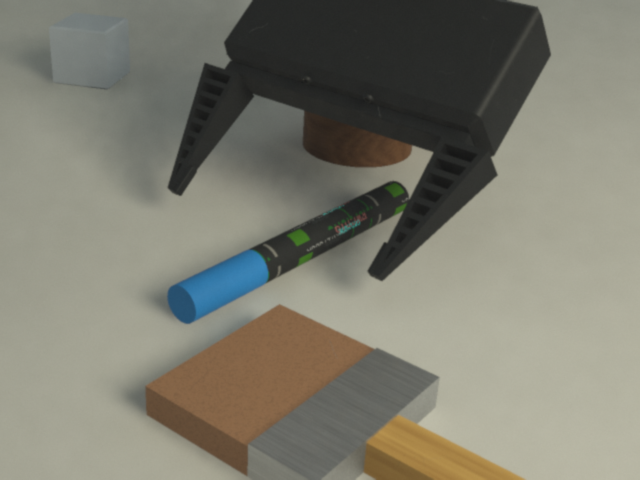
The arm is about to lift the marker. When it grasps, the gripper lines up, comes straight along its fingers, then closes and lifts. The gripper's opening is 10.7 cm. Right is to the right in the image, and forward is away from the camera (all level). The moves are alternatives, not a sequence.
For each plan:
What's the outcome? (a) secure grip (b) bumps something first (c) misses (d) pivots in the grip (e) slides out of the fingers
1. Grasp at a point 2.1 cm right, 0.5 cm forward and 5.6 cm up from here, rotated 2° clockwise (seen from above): c
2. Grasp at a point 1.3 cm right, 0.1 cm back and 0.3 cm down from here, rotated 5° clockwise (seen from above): a
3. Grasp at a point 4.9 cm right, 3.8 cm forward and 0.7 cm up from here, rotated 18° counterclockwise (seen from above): c
